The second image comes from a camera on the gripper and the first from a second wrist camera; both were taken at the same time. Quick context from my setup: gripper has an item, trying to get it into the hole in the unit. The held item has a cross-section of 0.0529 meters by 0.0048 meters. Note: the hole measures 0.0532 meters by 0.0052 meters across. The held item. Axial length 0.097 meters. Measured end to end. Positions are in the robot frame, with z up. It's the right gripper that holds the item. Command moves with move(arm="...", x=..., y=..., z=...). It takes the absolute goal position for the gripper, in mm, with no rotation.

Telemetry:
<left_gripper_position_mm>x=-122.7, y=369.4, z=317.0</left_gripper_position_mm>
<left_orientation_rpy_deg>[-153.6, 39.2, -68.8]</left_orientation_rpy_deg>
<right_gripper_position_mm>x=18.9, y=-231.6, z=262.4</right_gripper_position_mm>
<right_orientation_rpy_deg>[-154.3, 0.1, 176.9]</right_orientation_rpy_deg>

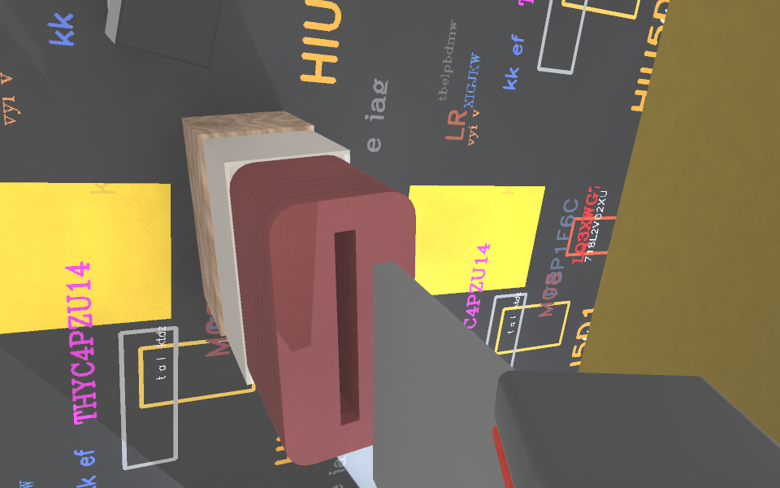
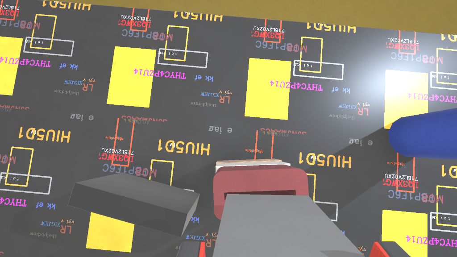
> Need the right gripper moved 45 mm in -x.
move(arm="right", x=-26.1, y=-231.6, z=262.4)

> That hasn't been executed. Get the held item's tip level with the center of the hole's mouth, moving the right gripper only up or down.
move(arm="right", x=18.9, y=-231.6, z=245.1)
